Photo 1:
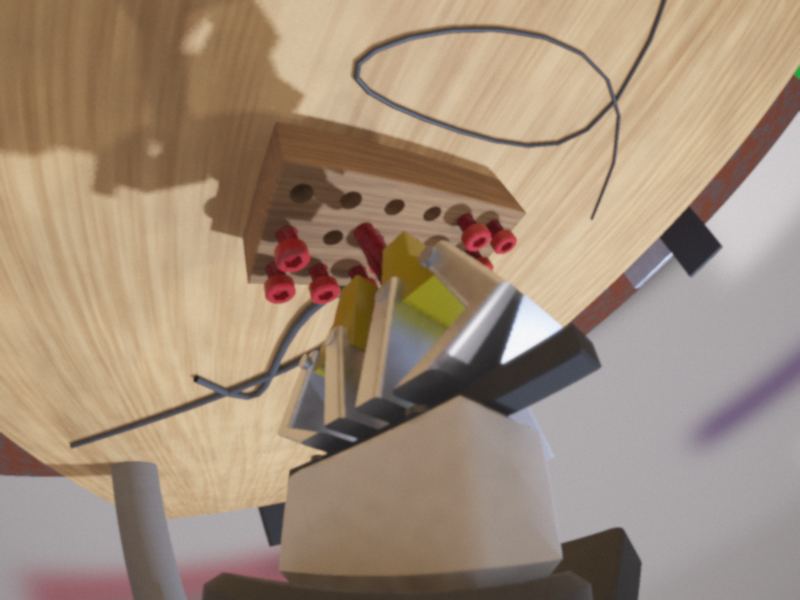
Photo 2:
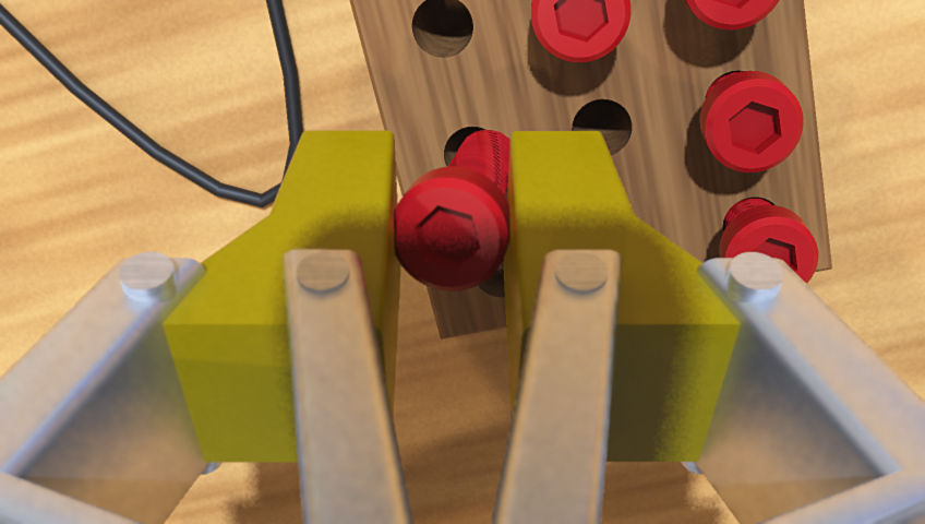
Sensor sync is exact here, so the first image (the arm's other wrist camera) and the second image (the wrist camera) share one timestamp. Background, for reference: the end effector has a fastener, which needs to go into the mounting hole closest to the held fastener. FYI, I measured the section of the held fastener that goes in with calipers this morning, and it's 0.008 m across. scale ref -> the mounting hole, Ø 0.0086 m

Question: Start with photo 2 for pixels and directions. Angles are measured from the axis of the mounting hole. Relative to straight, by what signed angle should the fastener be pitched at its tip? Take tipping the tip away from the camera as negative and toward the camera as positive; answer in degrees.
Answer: +2°

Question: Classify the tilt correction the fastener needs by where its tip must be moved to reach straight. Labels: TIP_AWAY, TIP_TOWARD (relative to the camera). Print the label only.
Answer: TIP_TOWARD

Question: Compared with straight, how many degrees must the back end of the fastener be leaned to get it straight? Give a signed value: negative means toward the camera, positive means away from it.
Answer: +2°

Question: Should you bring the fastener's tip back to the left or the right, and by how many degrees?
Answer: The left, 5°

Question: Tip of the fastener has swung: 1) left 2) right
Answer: 2

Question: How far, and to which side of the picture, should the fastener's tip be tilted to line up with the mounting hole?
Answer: 5° to the left

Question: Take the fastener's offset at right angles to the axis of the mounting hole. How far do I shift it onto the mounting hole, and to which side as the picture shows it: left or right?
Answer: 2.1 mm to the left

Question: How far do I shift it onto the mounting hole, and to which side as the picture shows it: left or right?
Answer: 2.1 mm to the left

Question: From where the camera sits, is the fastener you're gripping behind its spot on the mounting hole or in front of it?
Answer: In front
